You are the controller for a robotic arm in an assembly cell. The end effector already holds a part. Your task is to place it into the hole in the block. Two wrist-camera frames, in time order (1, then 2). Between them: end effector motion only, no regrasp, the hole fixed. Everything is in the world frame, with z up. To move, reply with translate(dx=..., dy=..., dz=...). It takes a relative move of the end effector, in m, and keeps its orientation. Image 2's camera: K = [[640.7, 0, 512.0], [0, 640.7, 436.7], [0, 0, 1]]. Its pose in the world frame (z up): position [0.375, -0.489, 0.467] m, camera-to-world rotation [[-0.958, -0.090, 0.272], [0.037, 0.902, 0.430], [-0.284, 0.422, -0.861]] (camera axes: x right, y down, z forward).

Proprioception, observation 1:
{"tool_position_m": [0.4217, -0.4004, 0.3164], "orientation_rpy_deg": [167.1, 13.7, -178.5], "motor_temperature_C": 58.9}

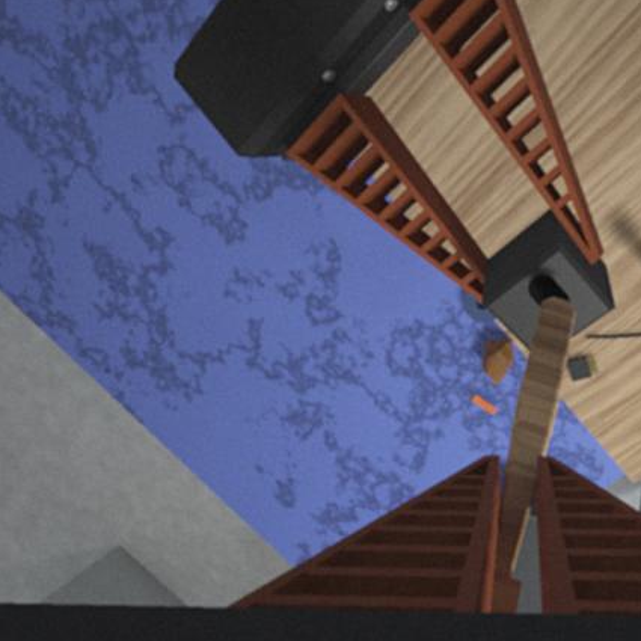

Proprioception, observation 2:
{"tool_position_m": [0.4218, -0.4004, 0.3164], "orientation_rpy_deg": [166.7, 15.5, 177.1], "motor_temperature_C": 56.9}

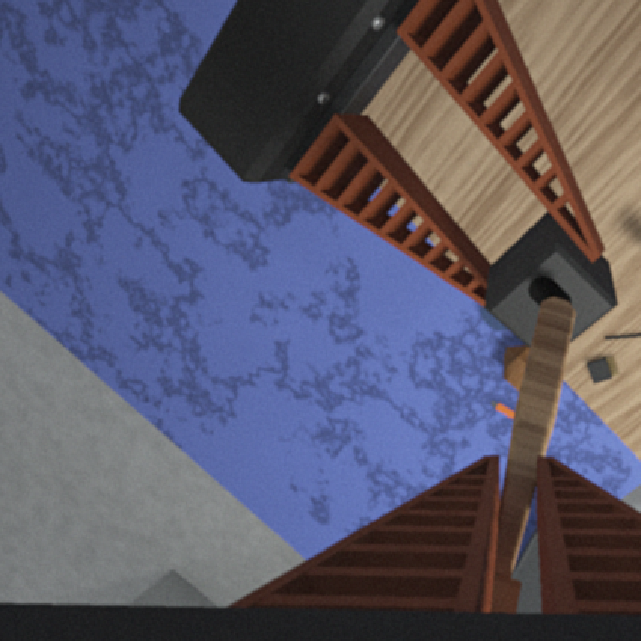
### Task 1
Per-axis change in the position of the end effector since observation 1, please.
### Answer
[0.0001, 0.0000, 0.0000]
